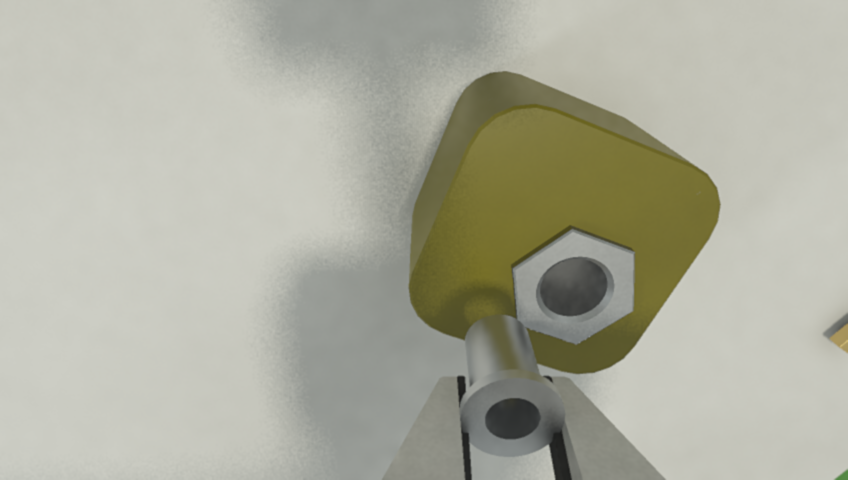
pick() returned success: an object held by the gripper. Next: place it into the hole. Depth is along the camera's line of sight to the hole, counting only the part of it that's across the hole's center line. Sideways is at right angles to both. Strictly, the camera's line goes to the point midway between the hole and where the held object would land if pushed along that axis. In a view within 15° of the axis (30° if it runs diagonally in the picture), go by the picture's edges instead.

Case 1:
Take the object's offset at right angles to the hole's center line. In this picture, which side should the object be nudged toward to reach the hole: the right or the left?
It should be nudged toward the right.
